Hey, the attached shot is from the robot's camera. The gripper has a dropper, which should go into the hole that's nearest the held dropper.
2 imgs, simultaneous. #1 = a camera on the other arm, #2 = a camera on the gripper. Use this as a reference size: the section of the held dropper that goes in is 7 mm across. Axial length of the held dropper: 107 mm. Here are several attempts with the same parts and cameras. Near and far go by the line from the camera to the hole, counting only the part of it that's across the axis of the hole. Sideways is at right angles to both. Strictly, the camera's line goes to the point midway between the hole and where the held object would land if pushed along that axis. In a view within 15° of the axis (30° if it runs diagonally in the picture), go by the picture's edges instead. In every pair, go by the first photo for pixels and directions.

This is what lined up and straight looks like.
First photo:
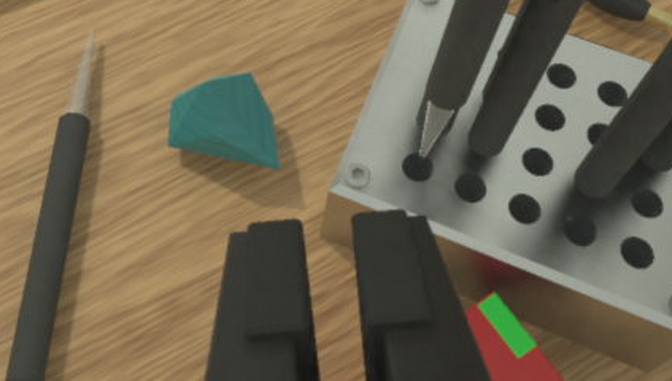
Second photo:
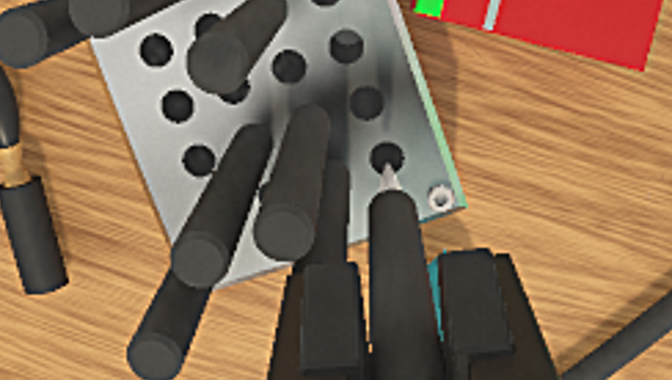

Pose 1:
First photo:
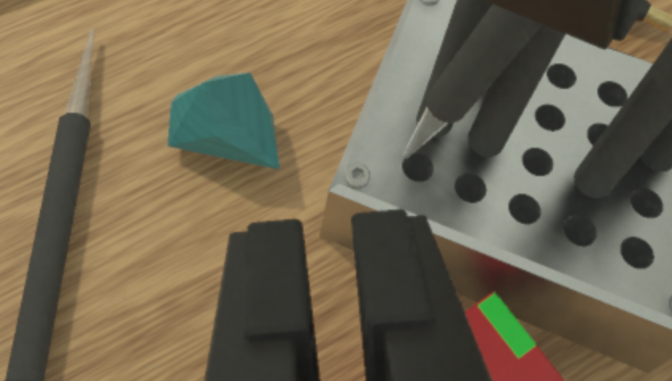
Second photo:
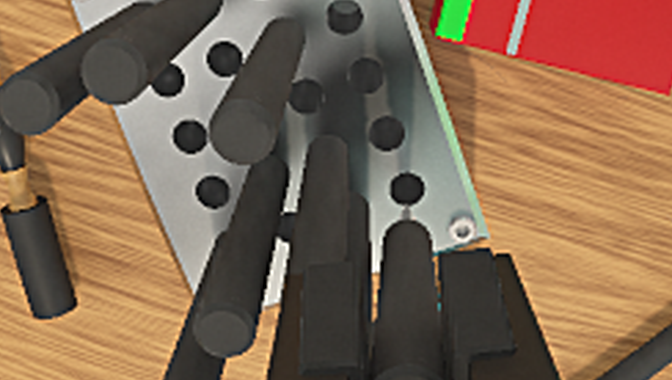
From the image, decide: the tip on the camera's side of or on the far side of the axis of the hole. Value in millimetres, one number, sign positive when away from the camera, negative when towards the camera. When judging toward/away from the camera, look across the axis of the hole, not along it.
1.4
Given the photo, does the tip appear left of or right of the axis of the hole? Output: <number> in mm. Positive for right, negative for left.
-3.9
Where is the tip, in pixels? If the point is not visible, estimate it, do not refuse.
(405, 156)
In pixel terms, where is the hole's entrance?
(417, 167)
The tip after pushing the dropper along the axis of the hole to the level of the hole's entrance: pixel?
(404, 156)
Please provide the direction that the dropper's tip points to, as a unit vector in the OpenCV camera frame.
[-0.16, 0.51, 0.85]
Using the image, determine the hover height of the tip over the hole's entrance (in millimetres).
0.3 mm

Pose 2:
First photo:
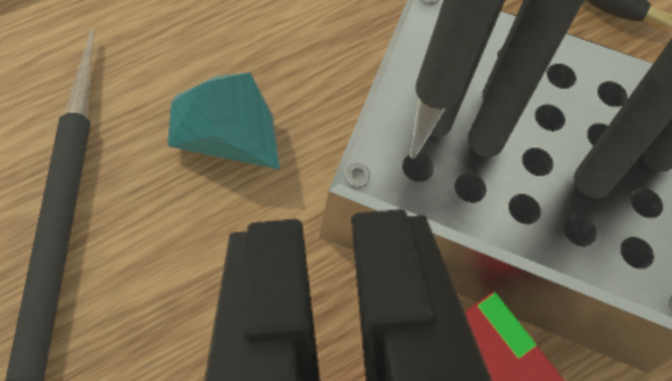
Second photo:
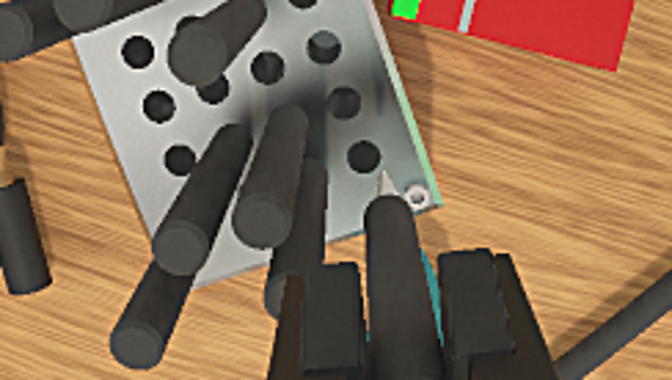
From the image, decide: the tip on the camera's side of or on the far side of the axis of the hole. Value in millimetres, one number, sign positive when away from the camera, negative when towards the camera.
-3.5
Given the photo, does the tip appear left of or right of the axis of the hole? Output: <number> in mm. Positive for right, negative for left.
-2.1
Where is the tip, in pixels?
(412, 155)
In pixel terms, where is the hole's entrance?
(417, 167)
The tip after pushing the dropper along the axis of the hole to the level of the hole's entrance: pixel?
(405, 175)
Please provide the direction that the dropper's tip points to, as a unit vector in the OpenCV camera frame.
[-0.02, 0.57, 0.82]
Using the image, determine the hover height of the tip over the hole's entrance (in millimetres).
11.8 mm

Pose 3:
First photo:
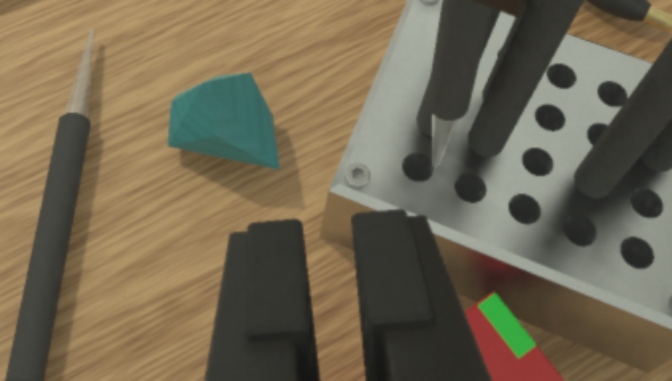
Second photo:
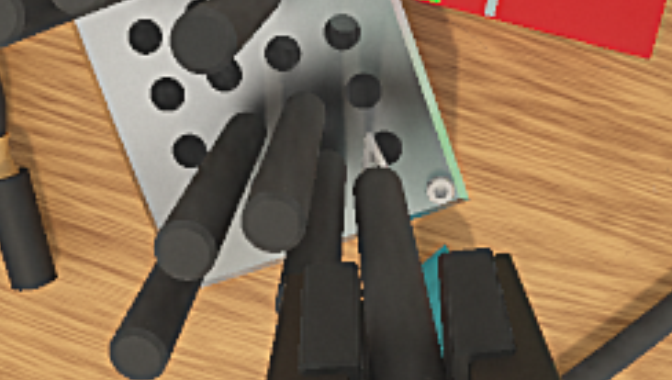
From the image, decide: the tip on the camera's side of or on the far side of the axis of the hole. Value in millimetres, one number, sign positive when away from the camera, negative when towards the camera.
2.4
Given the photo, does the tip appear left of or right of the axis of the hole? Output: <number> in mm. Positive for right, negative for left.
3.9
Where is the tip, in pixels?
(435, 165)
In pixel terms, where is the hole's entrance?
(417, 167)
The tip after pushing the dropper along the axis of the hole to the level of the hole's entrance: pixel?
(435, 165)
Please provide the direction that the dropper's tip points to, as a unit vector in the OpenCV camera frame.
[0.07, 0.59, 0.81]
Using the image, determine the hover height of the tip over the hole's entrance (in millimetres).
0.2 mm
